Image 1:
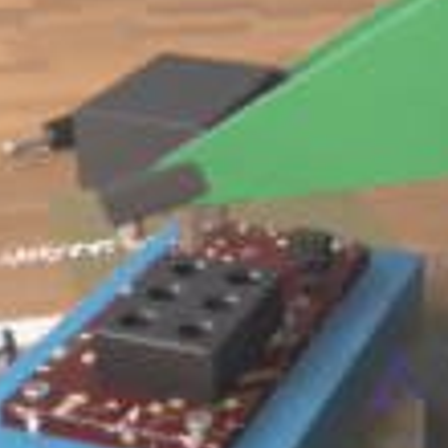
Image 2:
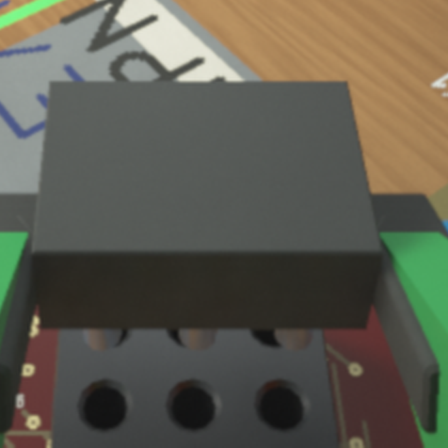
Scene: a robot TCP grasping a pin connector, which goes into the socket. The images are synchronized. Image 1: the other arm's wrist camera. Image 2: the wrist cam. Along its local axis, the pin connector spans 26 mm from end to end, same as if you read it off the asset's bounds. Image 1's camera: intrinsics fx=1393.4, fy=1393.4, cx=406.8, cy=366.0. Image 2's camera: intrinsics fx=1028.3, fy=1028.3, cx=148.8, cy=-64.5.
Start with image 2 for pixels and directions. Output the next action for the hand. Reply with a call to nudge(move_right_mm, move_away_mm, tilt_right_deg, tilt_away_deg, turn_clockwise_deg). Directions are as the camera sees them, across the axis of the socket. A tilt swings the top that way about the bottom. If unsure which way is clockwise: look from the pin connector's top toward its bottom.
nudge(-0.1, -0.2, 0, 0, 0)
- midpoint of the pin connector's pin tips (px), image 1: (187, 217)
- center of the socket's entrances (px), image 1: (191, 297)
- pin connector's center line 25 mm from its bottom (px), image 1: (181, 92)
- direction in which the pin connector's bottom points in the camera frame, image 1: [-0.04, 0.87, 0.49]
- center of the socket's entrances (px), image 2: (192, 363)
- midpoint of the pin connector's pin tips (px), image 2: (196, 290)
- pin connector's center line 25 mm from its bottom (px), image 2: (202, 165)
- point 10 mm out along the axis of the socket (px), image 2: (194, 324)
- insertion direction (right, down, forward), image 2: [0.00, 0.79, 0.62]
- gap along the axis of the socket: 17.4 mm
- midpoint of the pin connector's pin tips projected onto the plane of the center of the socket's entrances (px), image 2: (192, 362)
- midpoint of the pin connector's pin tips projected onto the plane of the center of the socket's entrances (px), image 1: (190, 297)
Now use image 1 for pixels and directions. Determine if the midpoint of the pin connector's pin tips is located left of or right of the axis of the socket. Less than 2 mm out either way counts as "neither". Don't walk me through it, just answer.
neither
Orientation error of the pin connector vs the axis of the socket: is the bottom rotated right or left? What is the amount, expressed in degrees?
0 degrees
